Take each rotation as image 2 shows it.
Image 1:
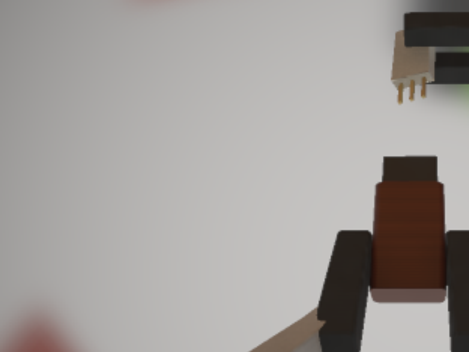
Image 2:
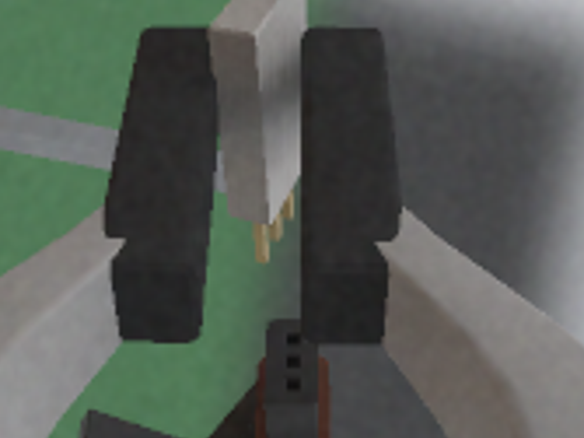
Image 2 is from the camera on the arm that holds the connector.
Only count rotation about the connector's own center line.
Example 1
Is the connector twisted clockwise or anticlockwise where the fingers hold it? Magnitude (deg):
Clockwise, 21.4°
